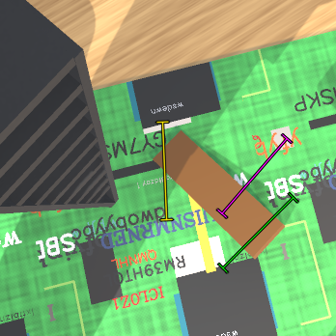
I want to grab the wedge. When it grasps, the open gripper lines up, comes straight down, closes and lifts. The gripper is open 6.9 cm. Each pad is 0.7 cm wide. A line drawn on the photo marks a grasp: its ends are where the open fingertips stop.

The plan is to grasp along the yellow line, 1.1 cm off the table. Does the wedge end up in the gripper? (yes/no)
no
